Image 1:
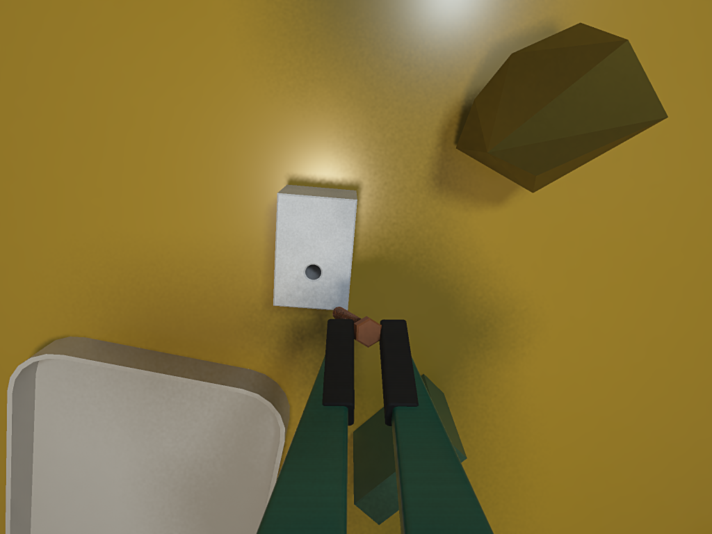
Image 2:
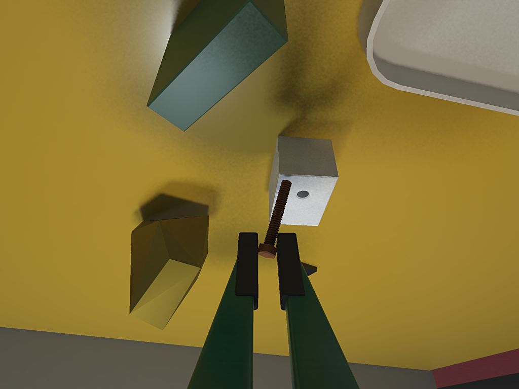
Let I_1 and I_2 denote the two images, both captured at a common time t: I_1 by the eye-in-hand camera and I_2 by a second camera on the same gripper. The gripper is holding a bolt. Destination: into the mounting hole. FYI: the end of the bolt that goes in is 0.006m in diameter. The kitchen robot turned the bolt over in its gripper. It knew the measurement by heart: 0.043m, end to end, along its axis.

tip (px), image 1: [338, 312]
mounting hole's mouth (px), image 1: [313, 272]
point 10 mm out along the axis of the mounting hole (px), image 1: [311, 279]
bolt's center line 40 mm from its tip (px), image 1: [366, 331]
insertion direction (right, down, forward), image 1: [-0.01, -0.29, 0.96]
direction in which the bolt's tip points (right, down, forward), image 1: [-0.29, -0.07, 0.95]
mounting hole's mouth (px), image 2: [303, 195]
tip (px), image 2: [286, 182]
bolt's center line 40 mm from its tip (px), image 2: [267, 248]
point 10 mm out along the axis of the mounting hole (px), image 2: [304, 208]
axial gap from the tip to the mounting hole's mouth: 4.6 mm
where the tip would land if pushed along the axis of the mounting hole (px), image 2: [286, 175]
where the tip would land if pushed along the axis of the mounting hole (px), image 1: [338, 309]
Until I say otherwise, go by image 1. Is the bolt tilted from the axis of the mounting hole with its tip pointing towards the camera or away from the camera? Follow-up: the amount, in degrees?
away, 14.7°
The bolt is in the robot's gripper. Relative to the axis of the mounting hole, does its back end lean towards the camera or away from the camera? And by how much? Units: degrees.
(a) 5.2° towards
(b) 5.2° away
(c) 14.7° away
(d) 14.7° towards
d
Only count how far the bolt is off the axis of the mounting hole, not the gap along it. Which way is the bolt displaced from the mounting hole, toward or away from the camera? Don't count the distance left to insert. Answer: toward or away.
away
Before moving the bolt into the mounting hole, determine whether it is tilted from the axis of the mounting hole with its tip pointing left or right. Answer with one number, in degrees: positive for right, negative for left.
-14.0
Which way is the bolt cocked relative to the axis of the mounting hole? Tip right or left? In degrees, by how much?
left, 14.0°
